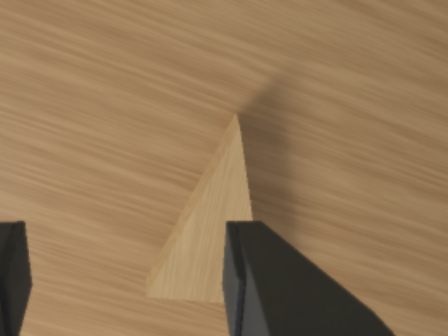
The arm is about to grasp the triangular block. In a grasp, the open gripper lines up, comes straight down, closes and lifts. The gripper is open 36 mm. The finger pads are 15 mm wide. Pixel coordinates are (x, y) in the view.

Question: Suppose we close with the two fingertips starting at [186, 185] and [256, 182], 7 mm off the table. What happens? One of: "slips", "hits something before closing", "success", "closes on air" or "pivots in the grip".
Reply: success
